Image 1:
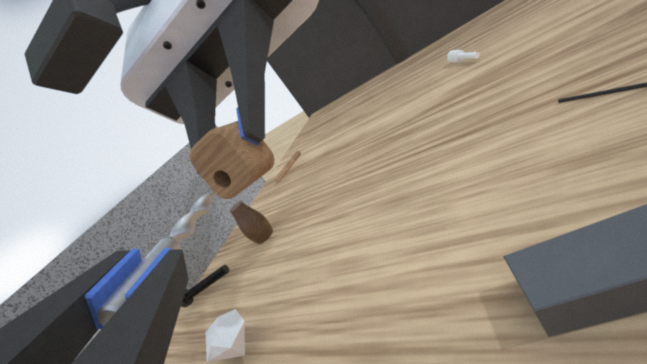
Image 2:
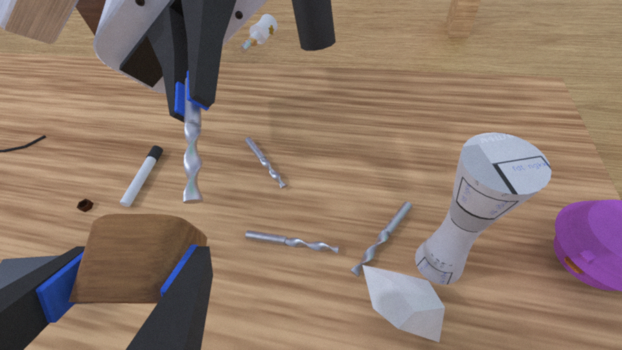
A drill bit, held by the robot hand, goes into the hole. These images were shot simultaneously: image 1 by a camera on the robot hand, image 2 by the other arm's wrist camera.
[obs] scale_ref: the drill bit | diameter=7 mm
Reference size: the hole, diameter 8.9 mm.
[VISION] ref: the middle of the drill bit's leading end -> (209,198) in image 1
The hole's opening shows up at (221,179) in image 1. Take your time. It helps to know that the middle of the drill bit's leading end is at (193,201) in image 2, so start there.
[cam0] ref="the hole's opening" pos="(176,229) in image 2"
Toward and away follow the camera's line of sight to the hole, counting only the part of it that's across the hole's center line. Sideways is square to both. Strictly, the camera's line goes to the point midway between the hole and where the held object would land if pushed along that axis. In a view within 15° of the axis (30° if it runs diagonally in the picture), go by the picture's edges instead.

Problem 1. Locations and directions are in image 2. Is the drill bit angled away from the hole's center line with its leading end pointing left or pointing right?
right
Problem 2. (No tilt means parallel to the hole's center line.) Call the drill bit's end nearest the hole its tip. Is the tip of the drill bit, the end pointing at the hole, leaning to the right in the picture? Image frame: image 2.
Yes
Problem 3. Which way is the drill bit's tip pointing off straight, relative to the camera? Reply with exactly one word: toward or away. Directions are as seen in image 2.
toward
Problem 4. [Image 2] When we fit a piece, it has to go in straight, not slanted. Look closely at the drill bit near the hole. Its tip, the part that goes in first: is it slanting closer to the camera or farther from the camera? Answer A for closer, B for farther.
A
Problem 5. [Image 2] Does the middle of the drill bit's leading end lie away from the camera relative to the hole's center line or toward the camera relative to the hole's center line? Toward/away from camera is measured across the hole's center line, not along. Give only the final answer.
away
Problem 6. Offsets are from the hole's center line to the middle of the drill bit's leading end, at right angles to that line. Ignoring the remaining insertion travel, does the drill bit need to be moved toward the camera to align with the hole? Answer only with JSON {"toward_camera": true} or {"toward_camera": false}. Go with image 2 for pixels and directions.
{"toward_camera": true}
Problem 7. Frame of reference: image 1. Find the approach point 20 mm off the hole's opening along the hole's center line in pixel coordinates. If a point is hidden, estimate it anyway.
(194,196)
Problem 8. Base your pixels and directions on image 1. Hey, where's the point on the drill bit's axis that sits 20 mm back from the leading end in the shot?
(191,219)
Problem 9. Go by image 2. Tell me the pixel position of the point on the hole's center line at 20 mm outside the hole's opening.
(186,175)
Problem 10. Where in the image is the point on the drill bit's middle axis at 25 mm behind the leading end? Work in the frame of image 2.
(193,149)
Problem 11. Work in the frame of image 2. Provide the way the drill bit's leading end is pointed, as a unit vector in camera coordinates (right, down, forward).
[0.22, 0.81, -0.54]
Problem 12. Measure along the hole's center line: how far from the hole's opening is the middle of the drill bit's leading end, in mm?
11 mm
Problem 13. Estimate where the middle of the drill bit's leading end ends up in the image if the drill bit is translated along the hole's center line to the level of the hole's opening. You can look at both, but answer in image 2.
(188,232)
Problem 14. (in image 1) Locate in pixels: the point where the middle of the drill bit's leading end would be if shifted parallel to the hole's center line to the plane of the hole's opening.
(223,188)
